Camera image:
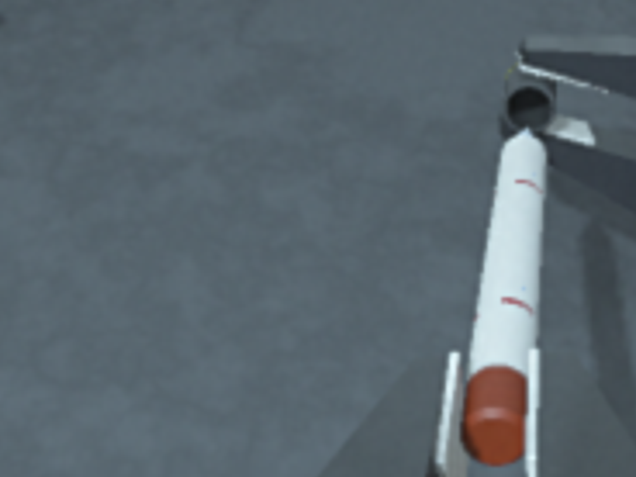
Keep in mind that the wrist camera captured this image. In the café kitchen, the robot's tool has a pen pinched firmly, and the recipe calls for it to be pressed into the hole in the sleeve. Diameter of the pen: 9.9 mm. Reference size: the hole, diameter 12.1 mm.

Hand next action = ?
It's lined up and straight, so guide it straight in.
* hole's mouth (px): x=528, y=108
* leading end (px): x=526, y=131
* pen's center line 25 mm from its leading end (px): x=522, y=167
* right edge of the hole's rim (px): x=552, y=109
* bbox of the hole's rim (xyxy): [505, 86, 552, 130]
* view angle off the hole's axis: 16°

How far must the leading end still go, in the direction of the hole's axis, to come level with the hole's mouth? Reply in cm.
Can't tell exactly from this far: probably 0.00 to 2.80 cm. A closer look would settle it.
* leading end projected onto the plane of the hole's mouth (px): x=527, y=109
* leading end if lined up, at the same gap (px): x=527, y=130
